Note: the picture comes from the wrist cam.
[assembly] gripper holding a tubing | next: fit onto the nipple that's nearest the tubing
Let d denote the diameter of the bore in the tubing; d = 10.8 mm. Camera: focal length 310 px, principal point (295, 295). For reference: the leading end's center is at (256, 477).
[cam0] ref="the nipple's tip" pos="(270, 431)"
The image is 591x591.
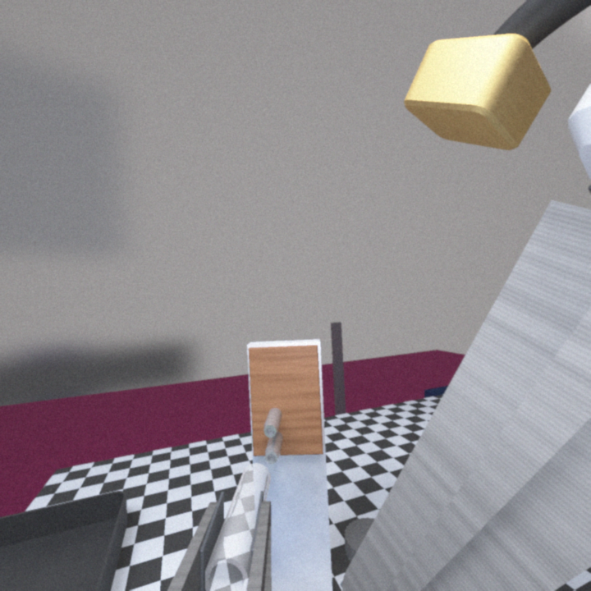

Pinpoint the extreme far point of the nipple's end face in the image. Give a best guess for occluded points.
(268, 437)
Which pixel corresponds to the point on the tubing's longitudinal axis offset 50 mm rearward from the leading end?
(229, 569)
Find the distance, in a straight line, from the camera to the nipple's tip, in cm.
22.0 cm
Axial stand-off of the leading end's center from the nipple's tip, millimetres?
54.4 mm
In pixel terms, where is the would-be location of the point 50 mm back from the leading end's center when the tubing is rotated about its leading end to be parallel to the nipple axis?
(229, 569)
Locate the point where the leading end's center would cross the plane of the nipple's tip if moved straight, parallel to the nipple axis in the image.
(270, 429)
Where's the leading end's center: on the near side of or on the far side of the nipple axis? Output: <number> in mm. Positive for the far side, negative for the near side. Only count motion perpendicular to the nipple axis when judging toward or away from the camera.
-1.5
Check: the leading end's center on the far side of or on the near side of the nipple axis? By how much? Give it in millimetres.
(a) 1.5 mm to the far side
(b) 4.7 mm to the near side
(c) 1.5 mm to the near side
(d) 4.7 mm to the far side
c
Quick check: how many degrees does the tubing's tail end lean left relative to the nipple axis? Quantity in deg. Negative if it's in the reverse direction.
0
